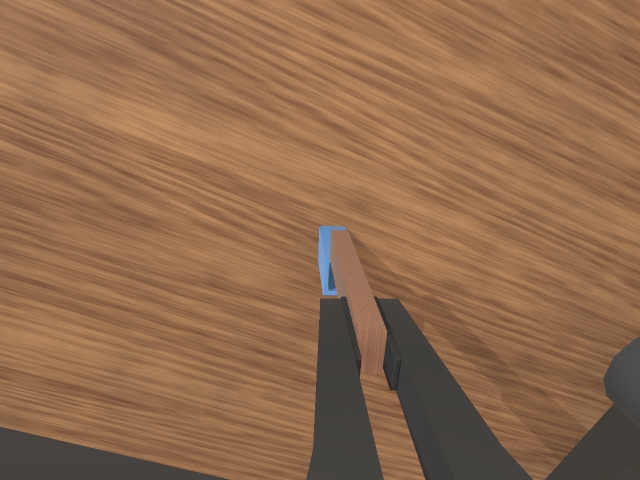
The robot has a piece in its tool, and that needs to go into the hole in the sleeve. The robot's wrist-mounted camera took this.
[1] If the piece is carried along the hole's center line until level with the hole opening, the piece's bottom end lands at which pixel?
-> [337, 240]

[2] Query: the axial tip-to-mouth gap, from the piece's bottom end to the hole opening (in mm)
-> 6.4

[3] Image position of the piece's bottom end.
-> [338, 245]

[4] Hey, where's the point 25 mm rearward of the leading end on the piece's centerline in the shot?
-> [345, 269]

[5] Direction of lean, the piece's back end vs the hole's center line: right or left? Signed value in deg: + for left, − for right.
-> 0.0

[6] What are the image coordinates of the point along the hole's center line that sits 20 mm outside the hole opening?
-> [344, 296]

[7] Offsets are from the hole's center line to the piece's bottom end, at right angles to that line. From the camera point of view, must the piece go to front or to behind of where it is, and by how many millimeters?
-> To behind, 19.0 mm

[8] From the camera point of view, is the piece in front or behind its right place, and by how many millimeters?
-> In front, 19.0 mm

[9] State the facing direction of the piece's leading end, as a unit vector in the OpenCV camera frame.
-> [-0.05, -0.38, 0.92]

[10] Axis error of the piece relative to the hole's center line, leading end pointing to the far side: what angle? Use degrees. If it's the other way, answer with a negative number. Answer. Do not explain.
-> -0.3

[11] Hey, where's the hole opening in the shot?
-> [339, 276]
